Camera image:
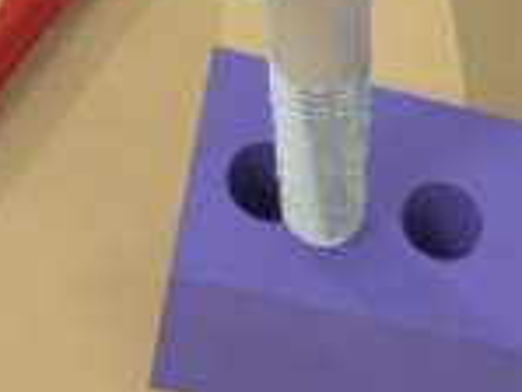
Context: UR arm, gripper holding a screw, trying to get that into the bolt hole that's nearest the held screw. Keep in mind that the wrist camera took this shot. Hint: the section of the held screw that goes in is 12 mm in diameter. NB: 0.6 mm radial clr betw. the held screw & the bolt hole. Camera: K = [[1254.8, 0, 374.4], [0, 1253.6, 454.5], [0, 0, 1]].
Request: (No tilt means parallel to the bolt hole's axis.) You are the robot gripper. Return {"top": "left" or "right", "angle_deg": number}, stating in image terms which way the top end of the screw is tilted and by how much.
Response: {"top": "left", "angle_deg": 11}
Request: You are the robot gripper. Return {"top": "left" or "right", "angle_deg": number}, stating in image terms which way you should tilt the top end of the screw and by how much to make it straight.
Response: {"top": "right", "angle_deg": 11}
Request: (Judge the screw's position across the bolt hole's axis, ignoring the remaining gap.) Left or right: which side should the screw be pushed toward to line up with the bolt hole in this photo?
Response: left
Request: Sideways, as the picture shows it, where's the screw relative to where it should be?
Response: Too far right
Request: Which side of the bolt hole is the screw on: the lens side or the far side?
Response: the lens side
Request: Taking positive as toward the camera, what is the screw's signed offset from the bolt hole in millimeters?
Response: +3 mm
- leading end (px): (323, 210)
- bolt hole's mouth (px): (270, 181)
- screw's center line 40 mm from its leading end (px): (319, 45)
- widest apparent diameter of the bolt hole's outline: 90 px
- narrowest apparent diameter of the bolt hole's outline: 78 px
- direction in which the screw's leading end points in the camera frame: [-0.03, 0.28, 0.96]
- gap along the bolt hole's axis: 3 mm
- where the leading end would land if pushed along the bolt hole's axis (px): (319, 220)
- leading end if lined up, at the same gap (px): (274, 170)
